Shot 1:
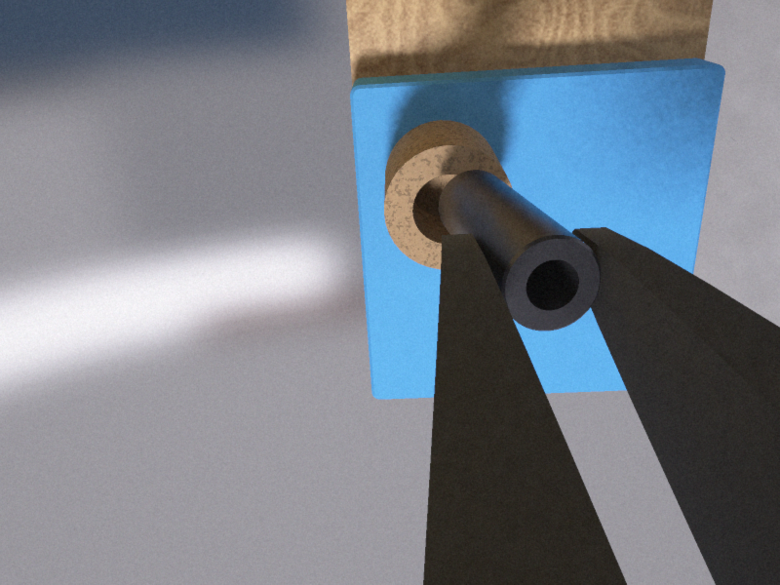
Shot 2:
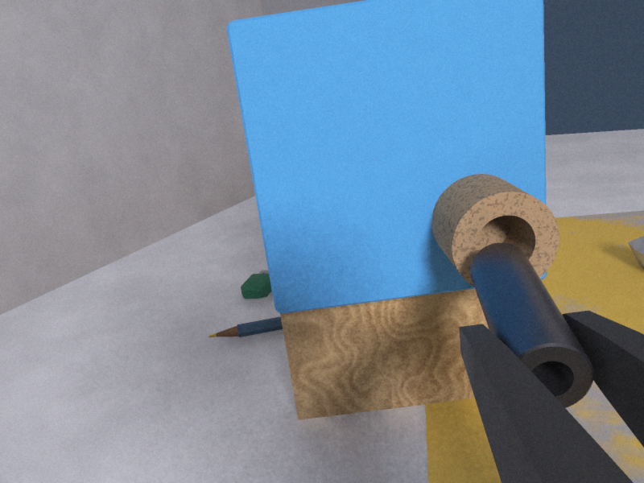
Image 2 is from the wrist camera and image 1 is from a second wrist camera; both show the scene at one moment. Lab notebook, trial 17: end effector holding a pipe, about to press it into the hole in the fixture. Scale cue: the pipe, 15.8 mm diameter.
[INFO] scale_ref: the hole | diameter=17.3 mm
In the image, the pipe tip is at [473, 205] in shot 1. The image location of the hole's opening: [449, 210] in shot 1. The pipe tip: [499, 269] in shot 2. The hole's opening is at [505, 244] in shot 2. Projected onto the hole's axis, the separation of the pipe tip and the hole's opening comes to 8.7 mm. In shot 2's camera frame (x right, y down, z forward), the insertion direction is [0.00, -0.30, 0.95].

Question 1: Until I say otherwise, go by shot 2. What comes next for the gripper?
Tilt the pipe's tail end 7° right and 5° up in the image, pivoting on its tip. Shift the pipe 4.2 mm right and 4.5 mm up in the image. Then push it straight in.
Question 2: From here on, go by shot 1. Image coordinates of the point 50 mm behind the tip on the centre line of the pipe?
[551, 283]
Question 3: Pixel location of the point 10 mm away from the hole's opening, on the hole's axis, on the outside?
[452, 224]
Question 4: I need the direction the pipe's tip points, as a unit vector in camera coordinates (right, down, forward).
[-0.10, -0.36, 0.93]
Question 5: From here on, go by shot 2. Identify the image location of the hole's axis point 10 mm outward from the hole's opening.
[517, 255]
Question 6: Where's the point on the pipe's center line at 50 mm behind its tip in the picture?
[550, 377]
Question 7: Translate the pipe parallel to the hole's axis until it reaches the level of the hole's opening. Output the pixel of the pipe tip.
[489, 258]
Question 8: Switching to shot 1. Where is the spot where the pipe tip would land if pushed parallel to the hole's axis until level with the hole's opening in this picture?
[469, 193]
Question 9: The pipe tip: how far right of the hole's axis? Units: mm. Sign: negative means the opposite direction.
5.6
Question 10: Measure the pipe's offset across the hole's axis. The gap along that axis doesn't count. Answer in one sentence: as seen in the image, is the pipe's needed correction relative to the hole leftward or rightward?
Its needed correction is leftward.
